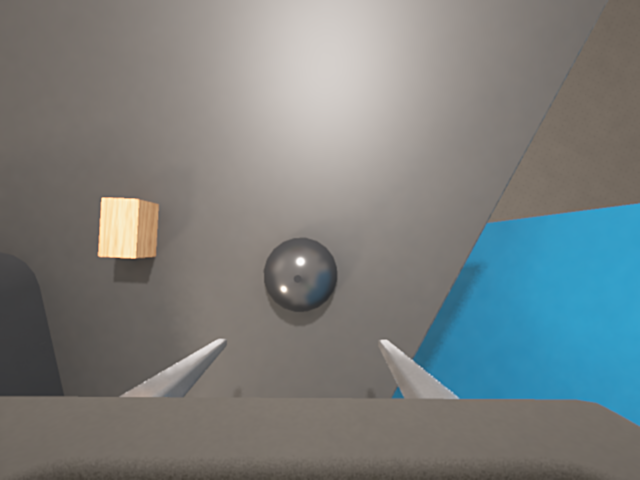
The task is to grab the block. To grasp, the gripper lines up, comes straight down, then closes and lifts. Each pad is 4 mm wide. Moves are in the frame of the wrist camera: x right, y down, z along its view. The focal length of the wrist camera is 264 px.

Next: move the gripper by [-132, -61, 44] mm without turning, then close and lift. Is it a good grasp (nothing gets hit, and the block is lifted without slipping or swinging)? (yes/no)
yes

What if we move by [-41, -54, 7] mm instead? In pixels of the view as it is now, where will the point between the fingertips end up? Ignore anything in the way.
[229, 240]

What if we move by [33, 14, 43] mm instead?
[353, 338]
